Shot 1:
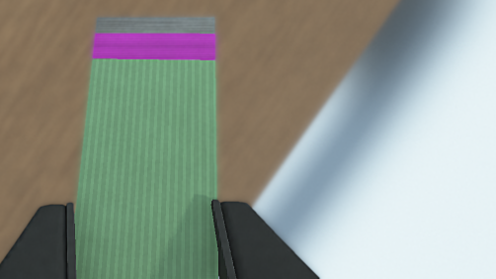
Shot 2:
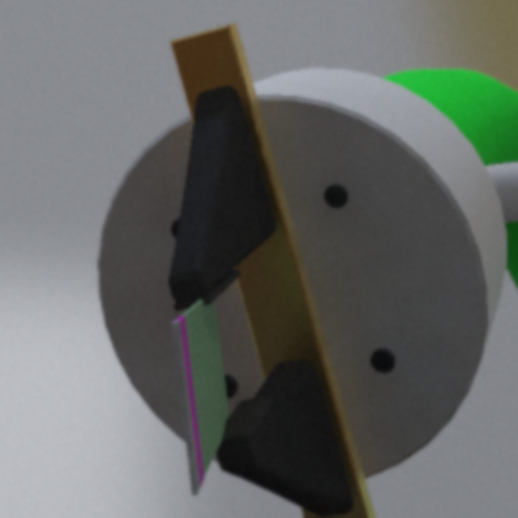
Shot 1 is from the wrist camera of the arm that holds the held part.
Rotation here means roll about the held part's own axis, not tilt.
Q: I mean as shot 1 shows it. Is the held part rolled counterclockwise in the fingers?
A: yes
